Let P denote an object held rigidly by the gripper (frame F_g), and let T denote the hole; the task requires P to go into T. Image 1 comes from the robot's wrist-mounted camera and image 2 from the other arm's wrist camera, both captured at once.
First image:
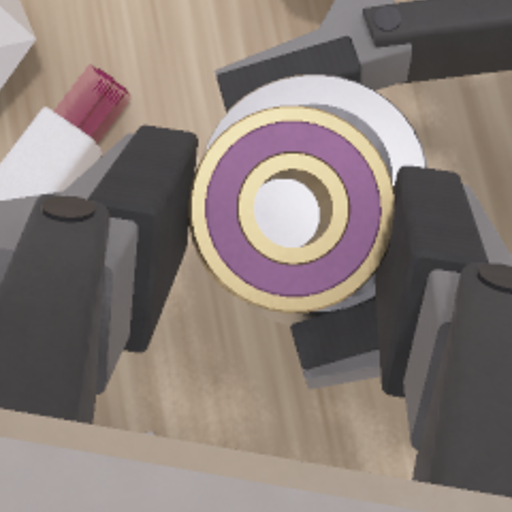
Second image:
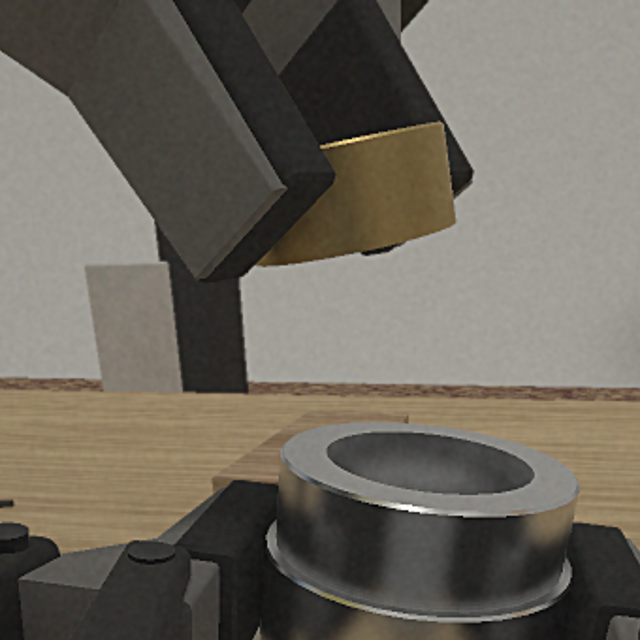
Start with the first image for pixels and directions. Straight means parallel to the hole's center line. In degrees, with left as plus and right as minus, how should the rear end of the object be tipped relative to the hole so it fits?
+8.2°
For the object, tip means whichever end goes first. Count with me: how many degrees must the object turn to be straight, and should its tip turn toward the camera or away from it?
14.8 degrees, toward the camera.
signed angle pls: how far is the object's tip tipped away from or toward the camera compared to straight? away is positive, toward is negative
+14.8°
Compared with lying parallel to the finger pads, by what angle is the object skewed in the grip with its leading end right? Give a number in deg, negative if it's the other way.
-6.1
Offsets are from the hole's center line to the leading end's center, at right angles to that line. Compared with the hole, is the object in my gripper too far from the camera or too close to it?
It's too close to the camera.
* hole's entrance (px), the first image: (311,176)
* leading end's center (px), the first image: (283,214)
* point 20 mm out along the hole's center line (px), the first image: (307,123)
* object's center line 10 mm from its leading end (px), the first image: (293,208)
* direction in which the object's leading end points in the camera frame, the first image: [-0.06, 0.07, 1.00]
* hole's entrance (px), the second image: (430,459)
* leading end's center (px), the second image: (354,242)
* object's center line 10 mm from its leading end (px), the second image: (335,144)
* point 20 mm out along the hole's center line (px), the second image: (453,280)
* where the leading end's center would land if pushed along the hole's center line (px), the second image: (338,433)
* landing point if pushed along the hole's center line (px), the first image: (292,260)
